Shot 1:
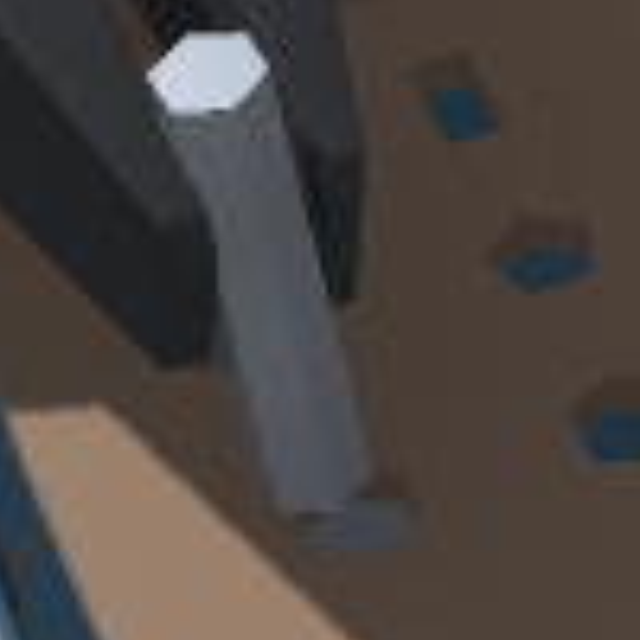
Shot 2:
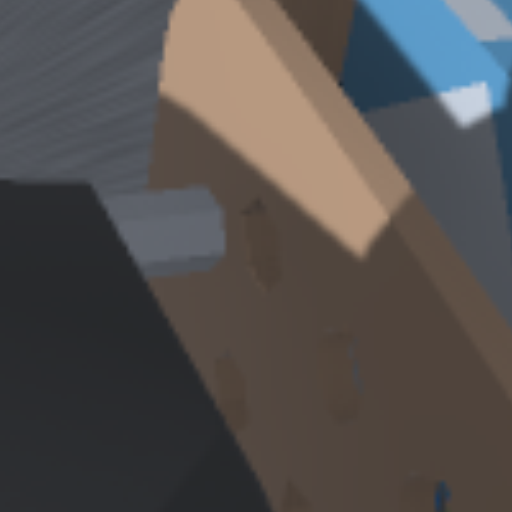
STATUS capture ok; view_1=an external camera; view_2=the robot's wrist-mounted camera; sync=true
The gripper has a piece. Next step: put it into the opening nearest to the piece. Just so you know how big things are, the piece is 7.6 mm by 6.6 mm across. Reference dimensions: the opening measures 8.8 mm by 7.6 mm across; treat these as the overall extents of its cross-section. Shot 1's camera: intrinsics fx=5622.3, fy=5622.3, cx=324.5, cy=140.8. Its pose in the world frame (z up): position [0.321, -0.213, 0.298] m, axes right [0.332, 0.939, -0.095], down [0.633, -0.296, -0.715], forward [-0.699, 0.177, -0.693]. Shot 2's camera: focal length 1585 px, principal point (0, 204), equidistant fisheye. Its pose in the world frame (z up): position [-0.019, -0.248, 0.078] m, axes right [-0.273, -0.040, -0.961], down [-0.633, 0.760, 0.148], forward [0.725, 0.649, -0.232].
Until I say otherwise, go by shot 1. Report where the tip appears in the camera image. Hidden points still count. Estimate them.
(315, 473)
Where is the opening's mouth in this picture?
(357, 509)
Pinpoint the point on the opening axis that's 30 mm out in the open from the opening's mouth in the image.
(313, 187)
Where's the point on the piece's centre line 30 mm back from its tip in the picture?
(229, 152)
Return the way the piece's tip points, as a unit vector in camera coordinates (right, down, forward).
[0.18, 0.70, 0.69]
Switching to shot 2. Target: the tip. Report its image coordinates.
(208, 228)
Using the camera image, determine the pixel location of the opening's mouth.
(261, 245)
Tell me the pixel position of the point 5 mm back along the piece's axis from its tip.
(157, 234)
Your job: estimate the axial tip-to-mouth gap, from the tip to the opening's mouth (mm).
5.4 mm
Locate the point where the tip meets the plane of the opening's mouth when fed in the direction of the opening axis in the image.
(262, 219)
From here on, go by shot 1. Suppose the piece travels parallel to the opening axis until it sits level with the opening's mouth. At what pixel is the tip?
(323, 528)
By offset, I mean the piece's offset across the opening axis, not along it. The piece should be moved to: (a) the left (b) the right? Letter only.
b
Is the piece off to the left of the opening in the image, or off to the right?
It's off to the left.
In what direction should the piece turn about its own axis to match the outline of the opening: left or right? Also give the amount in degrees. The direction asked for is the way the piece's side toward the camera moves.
Left, 5.0°
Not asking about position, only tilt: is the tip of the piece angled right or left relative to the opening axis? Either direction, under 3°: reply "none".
Right
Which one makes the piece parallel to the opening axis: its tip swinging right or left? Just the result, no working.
Left
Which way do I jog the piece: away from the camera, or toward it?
away
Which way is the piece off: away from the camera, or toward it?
toward
